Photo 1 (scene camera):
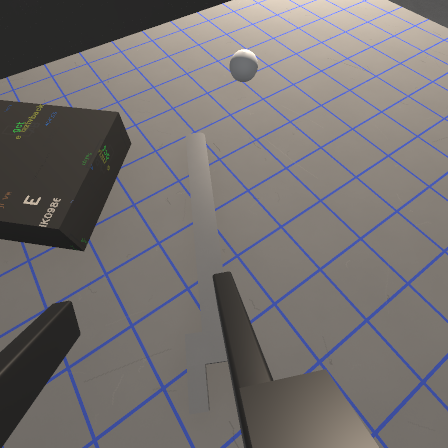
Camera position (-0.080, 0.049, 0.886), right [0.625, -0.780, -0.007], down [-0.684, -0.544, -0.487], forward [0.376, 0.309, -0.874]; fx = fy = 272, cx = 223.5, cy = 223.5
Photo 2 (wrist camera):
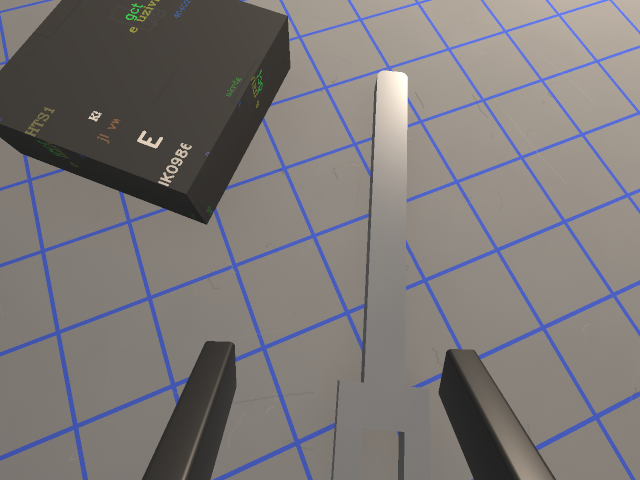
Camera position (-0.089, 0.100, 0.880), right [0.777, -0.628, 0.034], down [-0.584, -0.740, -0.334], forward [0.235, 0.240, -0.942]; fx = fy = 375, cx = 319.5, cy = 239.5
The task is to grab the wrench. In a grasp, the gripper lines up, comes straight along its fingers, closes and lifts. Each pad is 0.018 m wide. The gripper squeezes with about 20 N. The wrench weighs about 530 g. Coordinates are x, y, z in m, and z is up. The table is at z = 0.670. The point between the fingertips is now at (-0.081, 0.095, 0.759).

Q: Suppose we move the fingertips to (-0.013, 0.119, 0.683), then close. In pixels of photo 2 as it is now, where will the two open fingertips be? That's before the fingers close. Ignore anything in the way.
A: (336, 251) and (449, 255)

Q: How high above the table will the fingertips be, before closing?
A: 0.013 m

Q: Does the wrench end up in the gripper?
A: Yes

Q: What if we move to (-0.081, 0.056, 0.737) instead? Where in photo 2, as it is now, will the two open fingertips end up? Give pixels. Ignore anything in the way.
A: (314, 461) and (500, 466)

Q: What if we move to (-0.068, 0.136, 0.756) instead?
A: (200, 245) and (381, 252)
